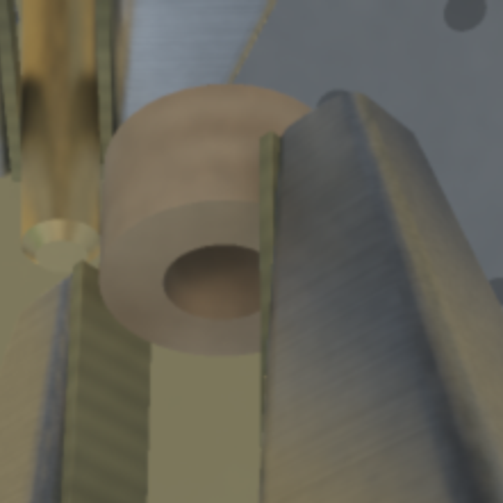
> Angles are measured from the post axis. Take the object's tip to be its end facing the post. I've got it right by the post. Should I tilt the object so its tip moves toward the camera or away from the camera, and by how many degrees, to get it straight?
Tip toward the camera, 3°

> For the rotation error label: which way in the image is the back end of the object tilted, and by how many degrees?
Left, 3°

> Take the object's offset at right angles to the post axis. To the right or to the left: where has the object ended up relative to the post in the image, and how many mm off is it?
To the right, 11.4 mm

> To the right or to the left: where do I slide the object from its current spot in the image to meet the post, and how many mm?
To the left, 11.4 mm

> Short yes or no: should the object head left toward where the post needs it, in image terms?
Yes

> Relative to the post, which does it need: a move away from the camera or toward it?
away

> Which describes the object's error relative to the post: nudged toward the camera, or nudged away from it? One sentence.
It's nudged toward the camera.
